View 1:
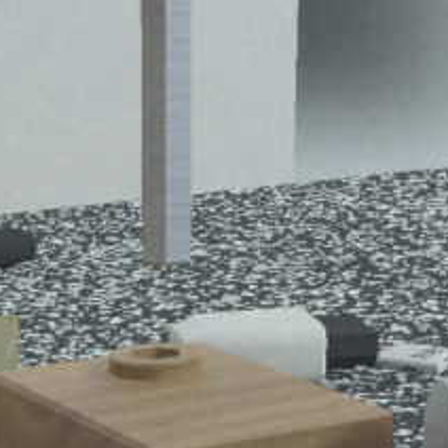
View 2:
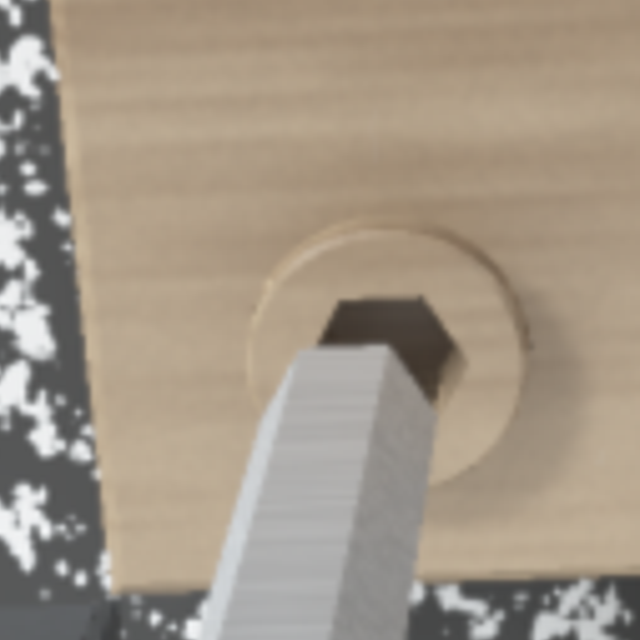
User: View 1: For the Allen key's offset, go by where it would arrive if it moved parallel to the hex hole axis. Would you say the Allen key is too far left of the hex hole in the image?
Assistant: No

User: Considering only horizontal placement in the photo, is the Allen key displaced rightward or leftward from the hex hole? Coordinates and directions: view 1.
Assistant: It's displaced rightward.

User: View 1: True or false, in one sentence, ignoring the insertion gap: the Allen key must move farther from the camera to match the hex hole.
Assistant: True, it must move farther from the camera.

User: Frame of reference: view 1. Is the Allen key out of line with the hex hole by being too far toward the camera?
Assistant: Yes
